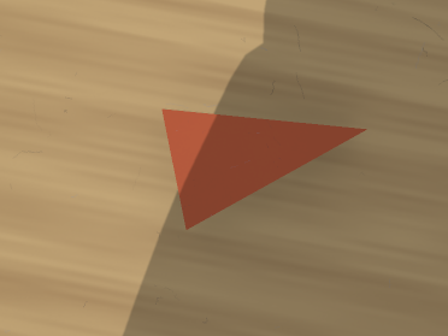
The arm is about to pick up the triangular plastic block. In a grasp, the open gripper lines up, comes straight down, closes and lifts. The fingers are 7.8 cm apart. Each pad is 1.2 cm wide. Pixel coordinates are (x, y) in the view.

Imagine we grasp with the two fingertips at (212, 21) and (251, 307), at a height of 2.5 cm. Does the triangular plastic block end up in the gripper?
No
